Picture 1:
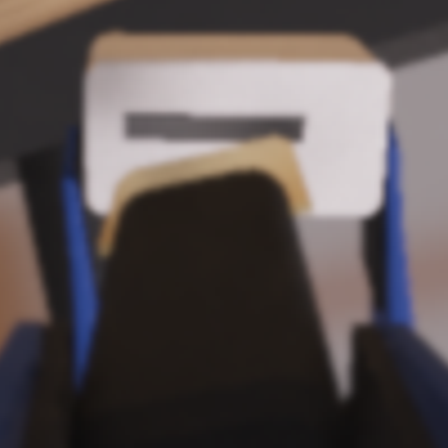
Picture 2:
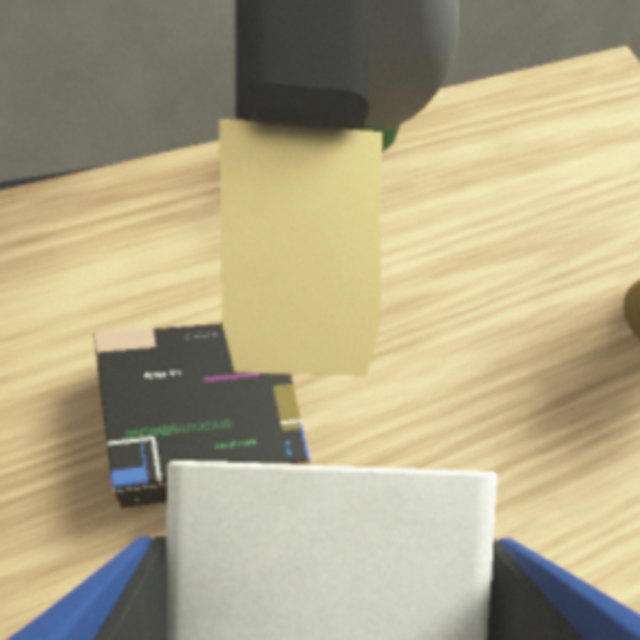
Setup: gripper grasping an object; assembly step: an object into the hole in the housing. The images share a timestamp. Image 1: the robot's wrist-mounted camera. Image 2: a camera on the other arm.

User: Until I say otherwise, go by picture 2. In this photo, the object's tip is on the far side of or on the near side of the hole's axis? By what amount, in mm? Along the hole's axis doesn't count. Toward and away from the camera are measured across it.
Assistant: Near side, 1 mm
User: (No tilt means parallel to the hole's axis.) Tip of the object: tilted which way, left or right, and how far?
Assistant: 2.2° to the right
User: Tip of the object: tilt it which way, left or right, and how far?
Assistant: 2.2° to the left
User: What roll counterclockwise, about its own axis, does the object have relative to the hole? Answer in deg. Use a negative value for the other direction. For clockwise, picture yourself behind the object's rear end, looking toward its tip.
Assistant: 13.5
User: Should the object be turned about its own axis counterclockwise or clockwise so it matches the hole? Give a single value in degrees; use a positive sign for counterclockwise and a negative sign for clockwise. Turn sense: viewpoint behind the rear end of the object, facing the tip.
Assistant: -13.5
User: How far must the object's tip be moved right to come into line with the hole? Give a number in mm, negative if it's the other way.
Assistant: 2
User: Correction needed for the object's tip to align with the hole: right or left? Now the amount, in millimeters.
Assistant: Right, 2 mm
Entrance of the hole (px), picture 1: (213, 128)
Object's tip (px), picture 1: (204, 154)
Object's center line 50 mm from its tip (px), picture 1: (206, 261)
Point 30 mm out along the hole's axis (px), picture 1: (225, 175)
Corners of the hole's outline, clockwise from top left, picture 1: (122, 112), (306, 114), (304, 143), (122, 141)
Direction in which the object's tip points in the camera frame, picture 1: [0.05, -0.34, 0.94]
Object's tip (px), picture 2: (301, 374)
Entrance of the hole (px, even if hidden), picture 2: (311, 468)
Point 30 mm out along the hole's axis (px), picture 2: (319, 278)
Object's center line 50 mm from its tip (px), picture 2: (301, 45)
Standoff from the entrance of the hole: 15 mm
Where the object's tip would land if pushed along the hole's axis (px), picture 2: (298, 467)
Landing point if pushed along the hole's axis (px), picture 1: (200, 132)
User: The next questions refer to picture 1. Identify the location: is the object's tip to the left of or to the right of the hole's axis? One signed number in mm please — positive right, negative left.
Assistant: -2
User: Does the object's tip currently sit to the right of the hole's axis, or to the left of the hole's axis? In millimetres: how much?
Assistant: Left, 2 mm
